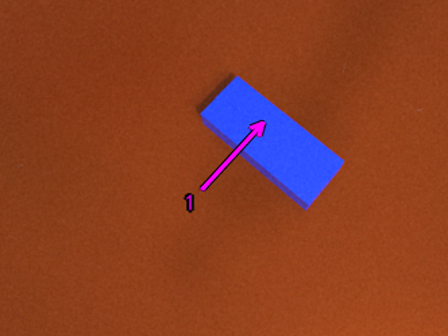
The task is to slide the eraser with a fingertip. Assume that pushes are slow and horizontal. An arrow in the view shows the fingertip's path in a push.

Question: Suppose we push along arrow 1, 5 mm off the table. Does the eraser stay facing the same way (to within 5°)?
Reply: No
